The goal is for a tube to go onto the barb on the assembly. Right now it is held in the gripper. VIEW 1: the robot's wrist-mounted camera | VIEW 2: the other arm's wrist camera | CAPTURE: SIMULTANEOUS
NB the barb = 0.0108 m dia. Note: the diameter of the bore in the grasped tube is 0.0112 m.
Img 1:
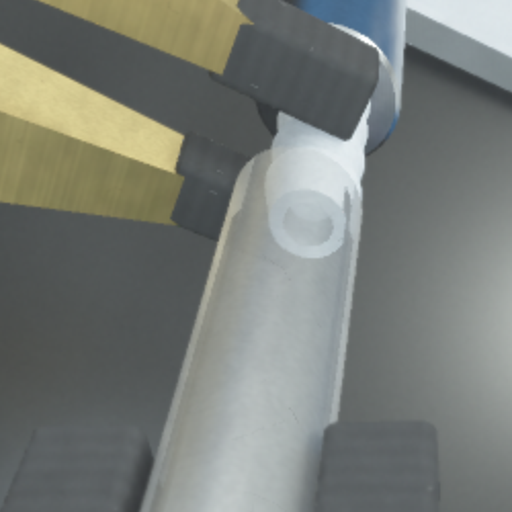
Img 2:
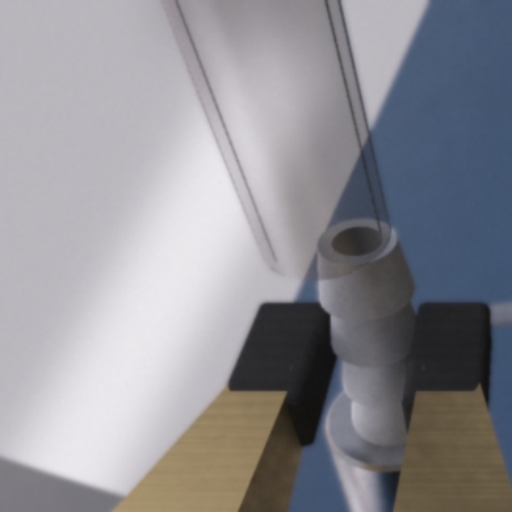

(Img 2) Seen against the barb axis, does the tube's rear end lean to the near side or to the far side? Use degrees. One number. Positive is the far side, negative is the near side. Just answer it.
-1
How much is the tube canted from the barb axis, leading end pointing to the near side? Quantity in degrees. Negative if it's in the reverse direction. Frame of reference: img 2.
-1
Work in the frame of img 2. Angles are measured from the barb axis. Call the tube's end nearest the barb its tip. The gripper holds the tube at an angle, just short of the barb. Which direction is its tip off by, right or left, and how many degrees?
Right, 3 degrees
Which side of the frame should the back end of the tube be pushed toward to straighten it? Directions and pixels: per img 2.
Right
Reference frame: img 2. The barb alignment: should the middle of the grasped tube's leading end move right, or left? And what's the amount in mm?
right, 3.0 mm
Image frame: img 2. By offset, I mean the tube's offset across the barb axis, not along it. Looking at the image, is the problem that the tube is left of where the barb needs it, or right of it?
It's left of it.
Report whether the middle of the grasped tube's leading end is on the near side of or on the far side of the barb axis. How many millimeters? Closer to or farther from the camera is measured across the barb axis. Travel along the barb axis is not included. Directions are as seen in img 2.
near side, 1.1 mm
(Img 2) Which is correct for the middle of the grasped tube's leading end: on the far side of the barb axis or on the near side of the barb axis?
near side
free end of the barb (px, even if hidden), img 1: [308, 224]
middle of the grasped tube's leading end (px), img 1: [298, 205]
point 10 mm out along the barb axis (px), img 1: [300, 279]
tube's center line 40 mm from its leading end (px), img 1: [248, 455]
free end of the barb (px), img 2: [357, 240]
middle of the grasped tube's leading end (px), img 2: [327, 240]
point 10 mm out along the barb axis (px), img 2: [339, 154]
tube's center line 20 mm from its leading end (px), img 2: [266, 42]
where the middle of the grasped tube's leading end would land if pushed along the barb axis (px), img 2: [329, 251]
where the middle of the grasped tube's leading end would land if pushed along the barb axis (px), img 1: [299, 198]
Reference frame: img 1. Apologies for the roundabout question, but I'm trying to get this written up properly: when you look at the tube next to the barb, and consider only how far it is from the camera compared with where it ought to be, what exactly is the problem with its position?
It's too close to the camera
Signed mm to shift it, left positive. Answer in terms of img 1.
-1.3 mm
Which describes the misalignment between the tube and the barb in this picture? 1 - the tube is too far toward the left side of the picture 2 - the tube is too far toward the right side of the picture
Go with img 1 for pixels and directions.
1
